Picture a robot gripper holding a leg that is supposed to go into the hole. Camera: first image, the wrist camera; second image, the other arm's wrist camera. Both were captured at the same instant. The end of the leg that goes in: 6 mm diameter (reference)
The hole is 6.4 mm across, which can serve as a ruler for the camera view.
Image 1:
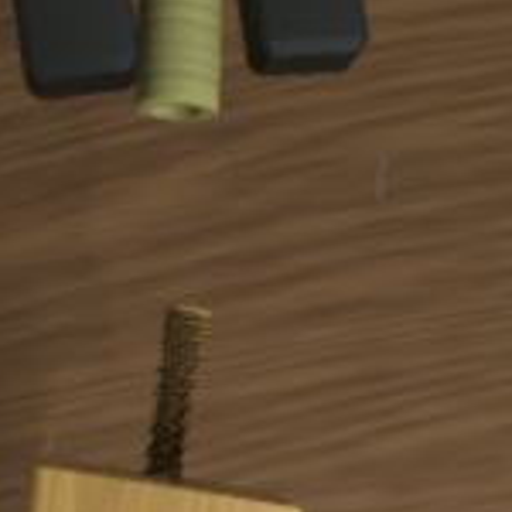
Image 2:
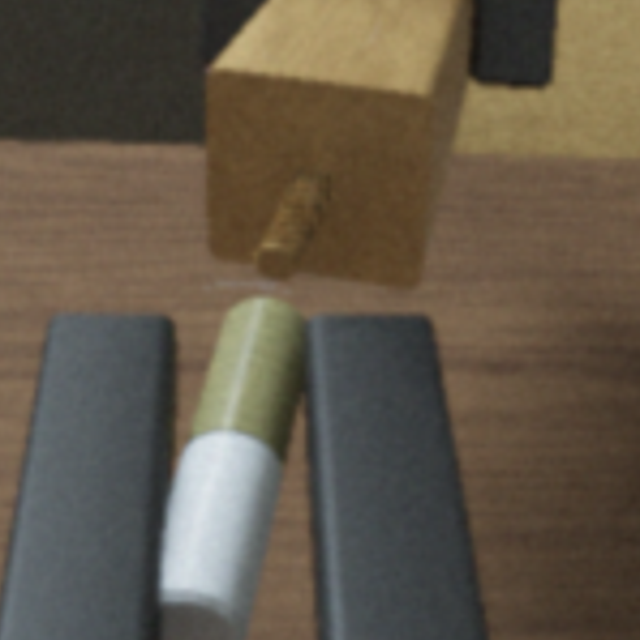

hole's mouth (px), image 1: [176, 111]
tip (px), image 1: [188, 309]
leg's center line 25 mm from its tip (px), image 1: [157, 503]
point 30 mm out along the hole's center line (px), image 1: [166, 351]
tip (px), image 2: [275, 264]
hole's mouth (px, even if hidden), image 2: [268, 333]
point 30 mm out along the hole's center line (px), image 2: [304, 198]
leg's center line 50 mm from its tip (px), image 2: [357, 94]
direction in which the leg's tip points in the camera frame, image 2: [-0.28, 0.50, -0.82]
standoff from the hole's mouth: 24 mm
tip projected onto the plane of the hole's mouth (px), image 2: [243, 378]
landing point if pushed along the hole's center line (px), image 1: [195, 125]

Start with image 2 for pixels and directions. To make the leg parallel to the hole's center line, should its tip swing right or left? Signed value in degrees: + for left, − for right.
-6

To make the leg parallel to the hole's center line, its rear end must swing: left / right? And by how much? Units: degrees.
left, 6°

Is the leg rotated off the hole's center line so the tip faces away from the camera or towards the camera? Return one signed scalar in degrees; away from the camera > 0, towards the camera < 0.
+1

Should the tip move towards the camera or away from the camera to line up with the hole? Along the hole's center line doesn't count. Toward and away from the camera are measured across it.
towards

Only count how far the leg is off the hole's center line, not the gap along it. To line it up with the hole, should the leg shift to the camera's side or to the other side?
the camera's side

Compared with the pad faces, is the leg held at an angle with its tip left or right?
left
